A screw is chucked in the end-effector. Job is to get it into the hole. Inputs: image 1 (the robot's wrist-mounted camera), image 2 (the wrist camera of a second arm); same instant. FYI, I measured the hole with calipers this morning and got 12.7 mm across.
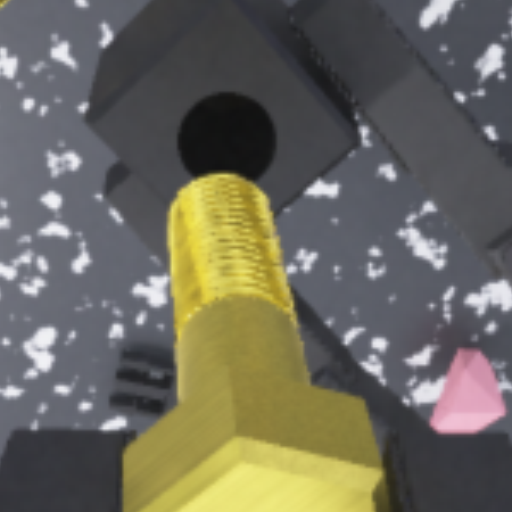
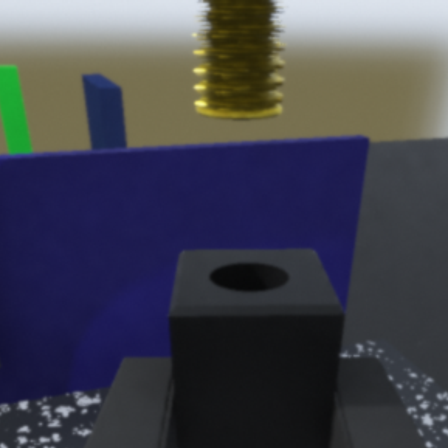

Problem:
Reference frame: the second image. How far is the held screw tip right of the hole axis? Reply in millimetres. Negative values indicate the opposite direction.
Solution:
-1.7

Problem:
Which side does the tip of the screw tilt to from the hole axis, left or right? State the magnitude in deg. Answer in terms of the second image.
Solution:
Left, 1 deg

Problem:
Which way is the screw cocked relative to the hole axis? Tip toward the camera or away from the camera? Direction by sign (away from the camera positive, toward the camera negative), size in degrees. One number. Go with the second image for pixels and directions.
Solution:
+3

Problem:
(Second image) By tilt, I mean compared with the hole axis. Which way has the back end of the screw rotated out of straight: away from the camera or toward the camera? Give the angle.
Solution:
Toward the camera, 3°
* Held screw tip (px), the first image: (221, 221)
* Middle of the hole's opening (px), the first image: (227, 142)
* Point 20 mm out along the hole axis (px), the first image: (230, 199)
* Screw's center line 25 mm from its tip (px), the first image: (235, 328)
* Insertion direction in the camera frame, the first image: [-0.02, -0.57, 0.82]
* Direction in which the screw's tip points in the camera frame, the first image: [-0.07, -0.60, 0.80]
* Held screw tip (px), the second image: (239, 112)
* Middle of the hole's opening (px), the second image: (249, 276)
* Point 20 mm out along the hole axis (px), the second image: (251, 138)
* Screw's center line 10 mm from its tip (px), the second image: (240, 23)
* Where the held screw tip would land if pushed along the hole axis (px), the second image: (238, 277)
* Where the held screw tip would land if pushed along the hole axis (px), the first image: (218, 153)
